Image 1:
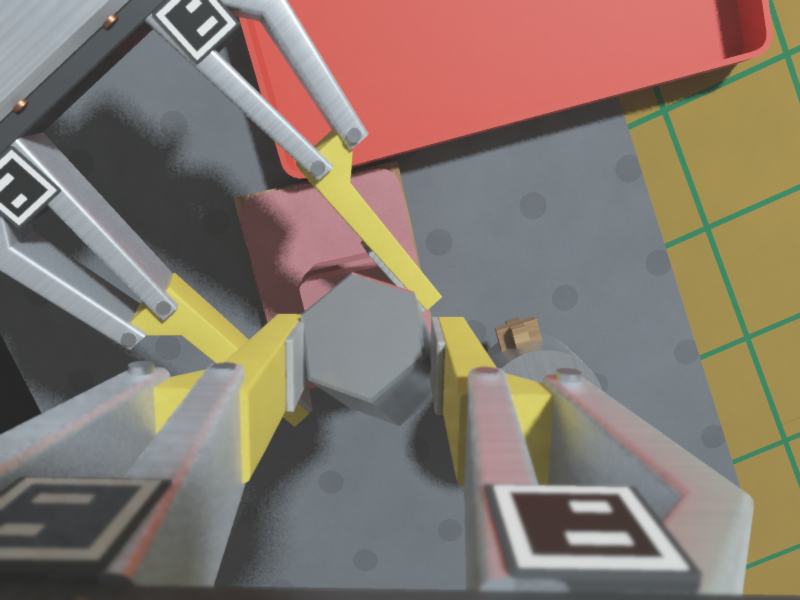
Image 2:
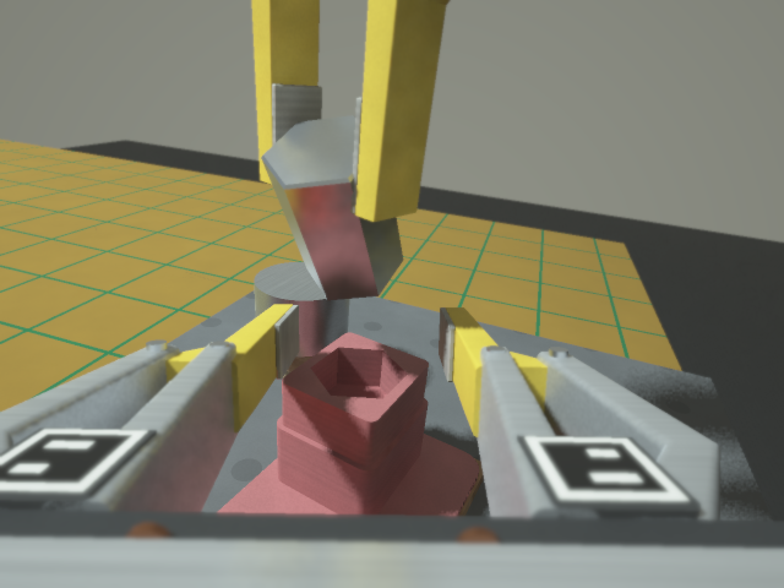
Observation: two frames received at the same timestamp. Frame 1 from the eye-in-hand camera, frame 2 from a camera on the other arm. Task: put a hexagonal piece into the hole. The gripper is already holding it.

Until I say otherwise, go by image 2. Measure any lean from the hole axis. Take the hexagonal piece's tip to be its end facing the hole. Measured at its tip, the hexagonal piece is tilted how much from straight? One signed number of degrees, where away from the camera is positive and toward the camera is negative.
+27°
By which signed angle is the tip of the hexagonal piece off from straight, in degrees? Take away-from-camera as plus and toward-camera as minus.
+27°
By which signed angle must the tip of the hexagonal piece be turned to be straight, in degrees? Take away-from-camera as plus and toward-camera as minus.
-27°
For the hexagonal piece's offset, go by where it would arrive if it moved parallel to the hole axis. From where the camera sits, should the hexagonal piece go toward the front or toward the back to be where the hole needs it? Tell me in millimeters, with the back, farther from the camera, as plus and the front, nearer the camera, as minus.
-13.8 mm
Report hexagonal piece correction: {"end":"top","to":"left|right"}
{"end":"top","to":"right"}
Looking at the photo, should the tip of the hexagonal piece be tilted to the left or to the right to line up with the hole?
To the left.
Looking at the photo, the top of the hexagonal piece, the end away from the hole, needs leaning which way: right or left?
right
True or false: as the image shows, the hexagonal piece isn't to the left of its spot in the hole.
False
